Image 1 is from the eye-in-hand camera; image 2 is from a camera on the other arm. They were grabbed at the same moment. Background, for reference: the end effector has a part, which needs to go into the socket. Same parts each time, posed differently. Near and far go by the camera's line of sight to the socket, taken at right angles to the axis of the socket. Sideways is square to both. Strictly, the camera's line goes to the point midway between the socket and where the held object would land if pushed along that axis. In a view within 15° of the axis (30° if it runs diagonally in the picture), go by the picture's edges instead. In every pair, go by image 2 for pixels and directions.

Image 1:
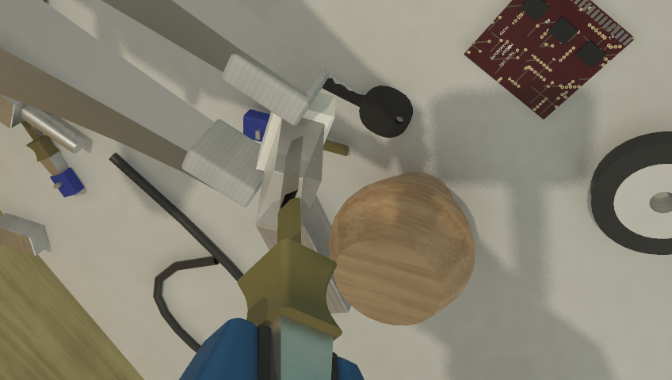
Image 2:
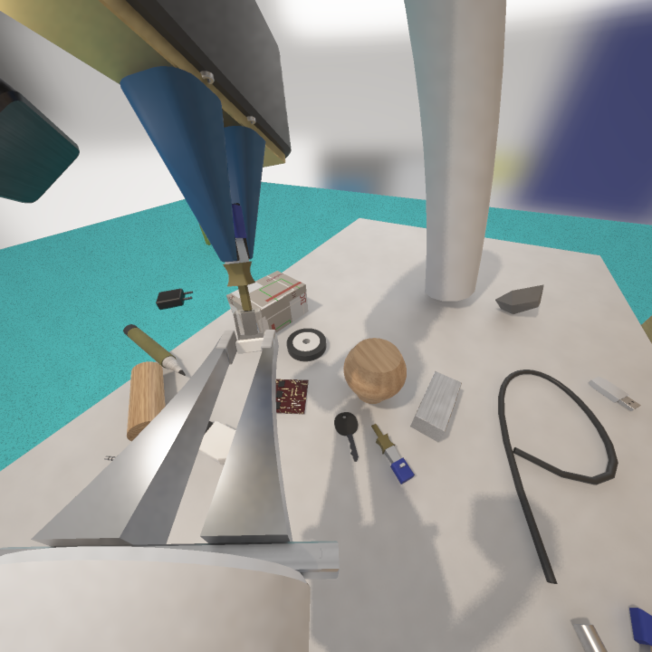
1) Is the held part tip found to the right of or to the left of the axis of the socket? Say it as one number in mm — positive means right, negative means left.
0.0

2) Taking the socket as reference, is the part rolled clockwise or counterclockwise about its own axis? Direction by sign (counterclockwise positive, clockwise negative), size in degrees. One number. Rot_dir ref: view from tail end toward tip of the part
-21

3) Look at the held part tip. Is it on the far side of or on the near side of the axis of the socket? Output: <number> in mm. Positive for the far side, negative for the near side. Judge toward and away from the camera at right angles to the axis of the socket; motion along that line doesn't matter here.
0.0

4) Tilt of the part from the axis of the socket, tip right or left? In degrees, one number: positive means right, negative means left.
1
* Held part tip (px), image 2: (247, 310)

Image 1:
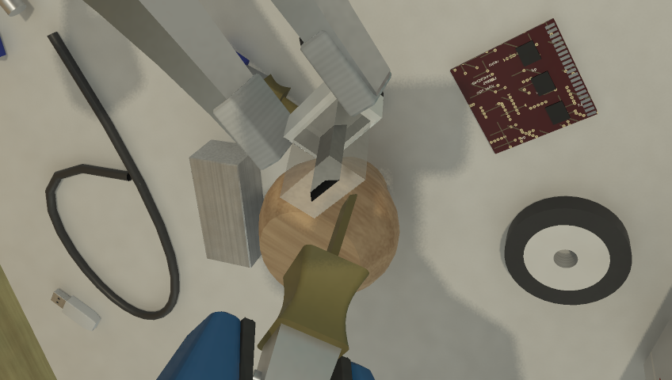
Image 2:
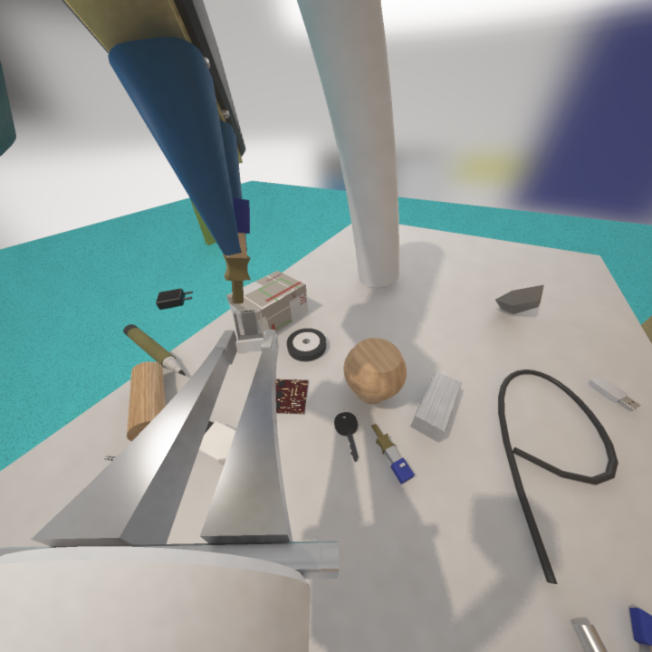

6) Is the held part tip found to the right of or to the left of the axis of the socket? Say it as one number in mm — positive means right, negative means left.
-4.0

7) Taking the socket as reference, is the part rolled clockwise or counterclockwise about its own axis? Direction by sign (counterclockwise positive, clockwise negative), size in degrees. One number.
18

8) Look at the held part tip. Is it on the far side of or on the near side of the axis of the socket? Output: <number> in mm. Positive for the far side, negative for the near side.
3.5

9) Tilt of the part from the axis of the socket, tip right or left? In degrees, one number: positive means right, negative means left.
-8
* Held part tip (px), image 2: (238, 303)

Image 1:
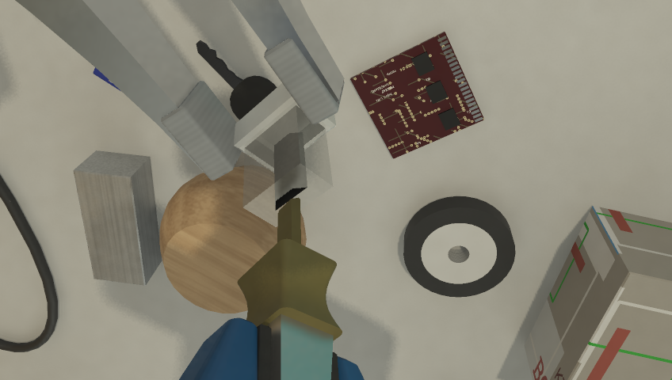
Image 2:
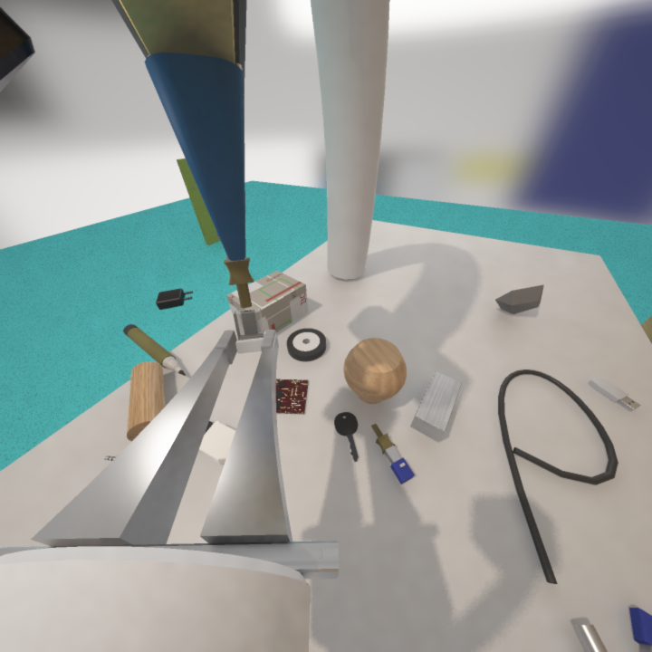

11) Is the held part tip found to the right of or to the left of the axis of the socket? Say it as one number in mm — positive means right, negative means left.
0.1

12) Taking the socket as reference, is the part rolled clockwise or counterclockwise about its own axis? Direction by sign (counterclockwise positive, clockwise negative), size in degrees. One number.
8

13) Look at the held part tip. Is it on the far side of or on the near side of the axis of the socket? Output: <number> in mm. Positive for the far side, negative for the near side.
-0.2

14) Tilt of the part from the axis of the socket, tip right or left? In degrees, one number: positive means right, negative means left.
1
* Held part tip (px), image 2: (246, 307)

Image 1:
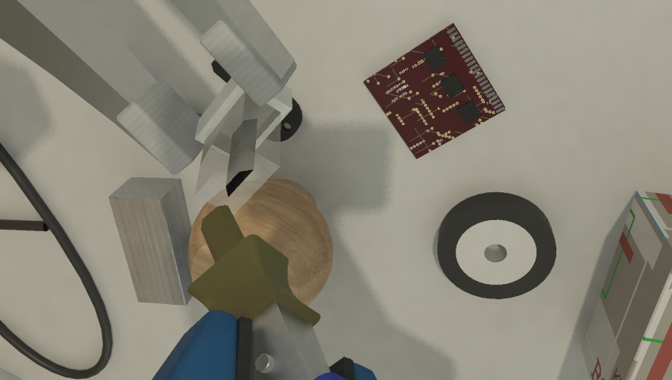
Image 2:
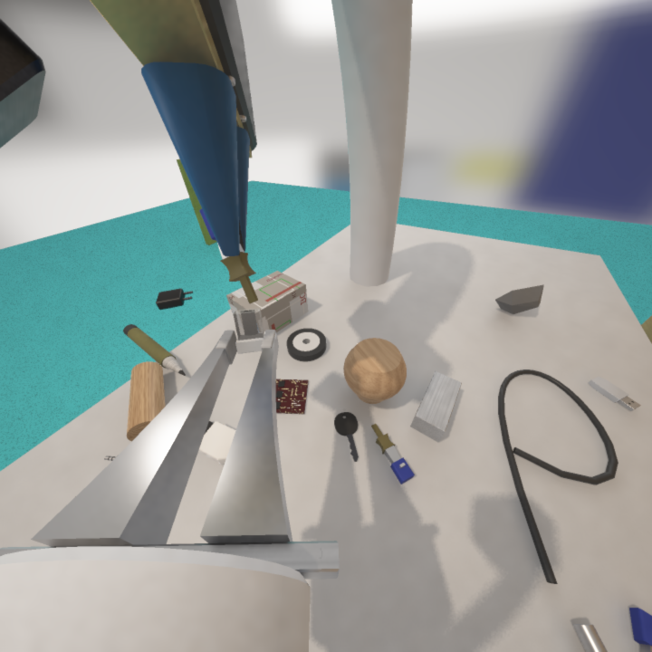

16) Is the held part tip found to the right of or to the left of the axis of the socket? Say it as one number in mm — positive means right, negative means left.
4.2

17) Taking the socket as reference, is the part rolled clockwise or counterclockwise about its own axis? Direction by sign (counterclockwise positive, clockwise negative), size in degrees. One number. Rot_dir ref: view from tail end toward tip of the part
-18

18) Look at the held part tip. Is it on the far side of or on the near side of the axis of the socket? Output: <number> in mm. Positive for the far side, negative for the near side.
-2.2

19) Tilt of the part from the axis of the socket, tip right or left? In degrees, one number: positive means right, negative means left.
13
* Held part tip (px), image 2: (253, 302)
